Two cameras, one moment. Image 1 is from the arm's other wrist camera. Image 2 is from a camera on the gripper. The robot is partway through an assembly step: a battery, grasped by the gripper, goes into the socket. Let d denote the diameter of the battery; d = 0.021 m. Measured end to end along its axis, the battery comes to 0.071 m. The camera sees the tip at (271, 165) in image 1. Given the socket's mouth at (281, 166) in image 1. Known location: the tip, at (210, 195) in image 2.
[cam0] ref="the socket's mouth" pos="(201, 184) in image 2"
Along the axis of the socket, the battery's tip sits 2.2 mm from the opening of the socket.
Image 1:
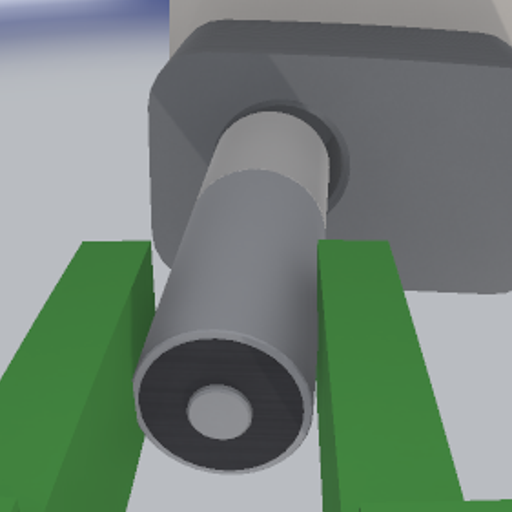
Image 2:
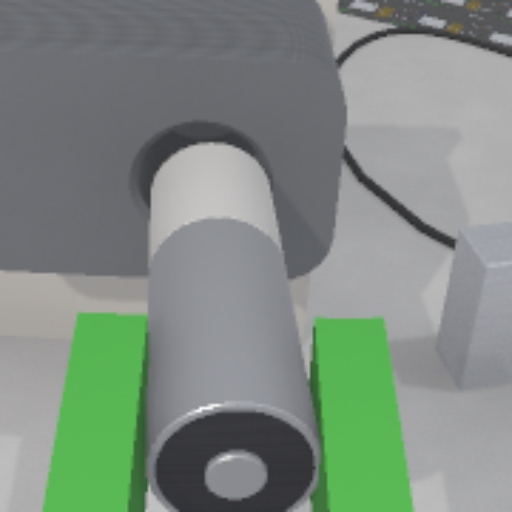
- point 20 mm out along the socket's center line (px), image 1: (276, 205)
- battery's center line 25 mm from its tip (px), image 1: (258, 227)
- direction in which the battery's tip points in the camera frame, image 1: [0.07, -0.55, 0.83]
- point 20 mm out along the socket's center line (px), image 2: (200, 250)
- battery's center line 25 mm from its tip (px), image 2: (217, 271)
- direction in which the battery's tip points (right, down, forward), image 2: [-0.10, -0.34, 0.93]
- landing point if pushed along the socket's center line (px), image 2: (210, 189)
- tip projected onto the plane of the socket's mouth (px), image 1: (272, 161)
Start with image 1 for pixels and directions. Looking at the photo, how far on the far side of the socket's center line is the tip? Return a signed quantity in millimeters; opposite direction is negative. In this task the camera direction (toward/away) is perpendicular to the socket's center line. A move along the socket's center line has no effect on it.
-0.7
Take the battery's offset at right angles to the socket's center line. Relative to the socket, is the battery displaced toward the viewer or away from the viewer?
Toward the viewer
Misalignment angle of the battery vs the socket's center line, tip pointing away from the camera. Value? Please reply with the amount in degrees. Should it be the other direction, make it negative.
-5
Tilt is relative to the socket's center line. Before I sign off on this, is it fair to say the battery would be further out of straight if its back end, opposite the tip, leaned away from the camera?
Yes
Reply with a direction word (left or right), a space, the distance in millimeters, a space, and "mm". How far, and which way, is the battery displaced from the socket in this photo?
left 1.8 mm
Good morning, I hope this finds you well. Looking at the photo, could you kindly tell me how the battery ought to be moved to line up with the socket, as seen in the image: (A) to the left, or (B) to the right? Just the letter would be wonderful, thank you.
B
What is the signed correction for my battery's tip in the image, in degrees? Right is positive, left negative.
-2°
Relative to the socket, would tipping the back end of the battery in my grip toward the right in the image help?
Yes
